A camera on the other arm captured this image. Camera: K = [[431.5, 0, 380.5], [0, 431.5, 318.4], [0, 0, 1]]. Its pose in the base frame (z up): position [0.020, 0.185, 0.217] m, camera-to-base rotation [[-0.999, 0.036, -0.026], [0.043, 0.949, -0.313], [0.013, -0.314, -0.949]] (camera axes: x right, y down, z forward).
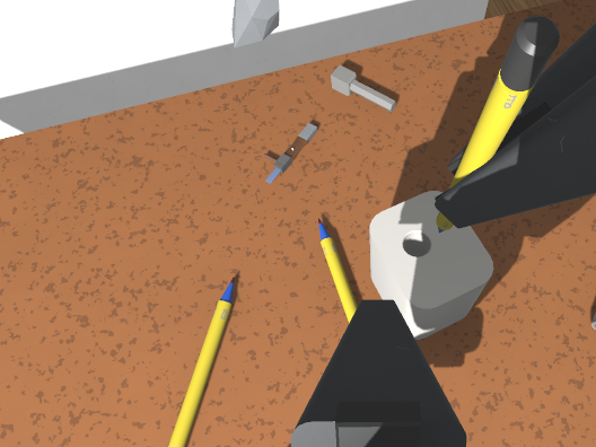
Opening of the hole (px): (417, 243)
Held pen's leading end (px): (439, 232)
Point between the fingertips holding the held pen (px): (453, 194)
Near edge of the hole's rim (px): (414, 255)
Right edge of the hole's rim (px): (430, 246)
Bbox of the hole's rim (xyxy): [403, 231, 430, 256]
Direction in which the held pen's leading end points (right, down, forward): [-0.01, 0.08, 1.00]
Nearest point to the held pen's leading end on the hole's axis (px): (418, 235)
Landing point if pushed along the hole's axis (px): (437, 240)
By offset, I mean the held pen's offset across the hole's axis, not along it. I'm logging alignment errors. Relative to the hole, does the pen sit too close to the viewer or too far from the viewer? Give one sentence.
It sits too far from the viewer.
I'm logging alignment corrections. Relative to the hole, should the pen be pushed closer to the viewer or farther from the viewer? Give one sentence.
It should be pushed closer to the viewer.
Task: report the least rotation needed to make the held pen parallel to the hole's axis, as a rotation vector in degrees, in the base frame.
[13, -1, 0]
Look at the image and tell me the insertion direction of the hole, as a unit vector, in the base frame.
[0.00, 0.00, -1.00]
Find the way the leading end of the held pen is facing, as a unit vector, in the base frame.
[-0.02, -0.23, -0.97]
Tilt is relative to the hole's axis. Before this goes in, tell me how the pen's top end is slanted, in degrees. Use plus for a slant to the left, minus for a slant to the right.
-2.9°
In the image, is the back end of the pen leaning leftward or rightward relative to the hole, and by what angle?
Rightward, 2.9°
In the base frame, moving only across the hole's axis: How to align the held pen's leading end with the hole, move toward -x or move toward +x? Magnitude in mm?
9.0 mm +x
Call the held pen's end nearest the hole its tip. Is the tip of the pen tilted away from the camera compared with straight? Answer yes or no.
yes
